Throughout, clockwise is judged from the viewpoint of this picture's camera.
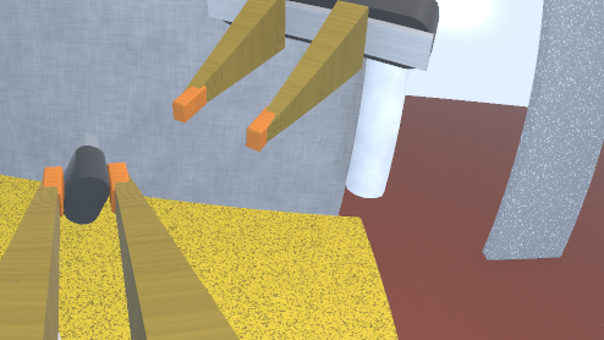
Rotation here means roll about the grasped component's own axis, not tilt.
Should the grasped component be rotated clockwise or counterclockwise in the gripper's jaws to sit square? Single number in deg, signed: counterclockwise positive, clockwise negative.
26
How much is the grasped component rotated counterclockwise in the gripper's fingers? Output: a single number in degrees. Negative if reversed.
-26
